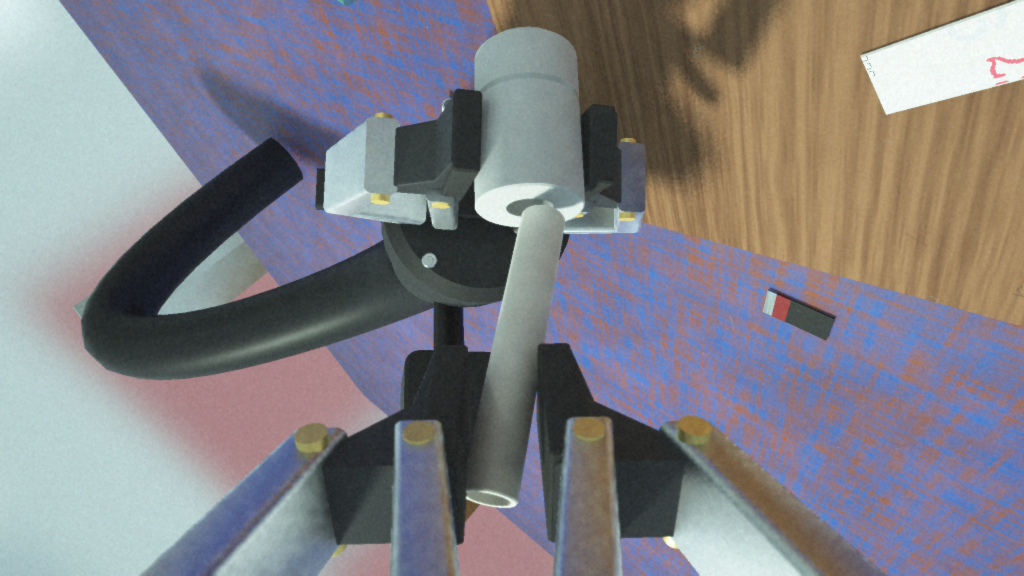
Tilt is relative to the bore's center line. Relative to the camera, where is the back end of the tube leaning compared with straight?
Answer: Toward the camera
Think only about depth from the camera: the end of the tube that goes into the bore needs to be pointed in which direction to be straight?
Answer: Toward the camera
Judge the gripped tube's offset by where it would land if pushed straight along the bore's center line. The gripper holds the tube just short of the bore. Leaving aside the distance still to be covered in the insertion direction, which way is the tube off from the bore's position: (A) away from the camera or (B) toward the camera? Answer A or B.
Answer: B
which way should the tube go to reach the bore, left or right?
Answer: left
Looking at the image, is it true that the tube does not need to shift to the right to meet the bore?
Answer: Yes
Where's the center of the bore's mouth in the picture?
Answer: [529, 208]
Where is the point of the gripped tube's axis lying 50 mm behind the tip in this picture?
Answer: [500, 437]
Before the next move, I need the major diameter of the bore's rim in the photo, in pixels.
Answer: 48 px
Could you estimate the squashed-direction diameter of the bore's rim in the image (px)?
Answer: 19 px
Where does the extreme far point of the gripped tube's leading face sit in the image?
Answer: [542, 233]
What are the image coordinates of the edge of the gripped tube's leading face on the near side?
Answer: [544, 205]
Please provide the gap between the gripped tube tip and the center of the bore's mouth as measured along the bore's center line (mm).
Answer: 3.8 mm
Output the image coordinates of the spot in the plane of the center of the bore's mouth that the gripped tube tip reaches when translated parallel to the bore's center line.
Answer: [542, 203]
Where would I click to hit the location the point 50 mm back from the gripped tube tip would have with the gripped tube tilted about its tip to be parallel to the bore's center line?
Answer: [551, 456]
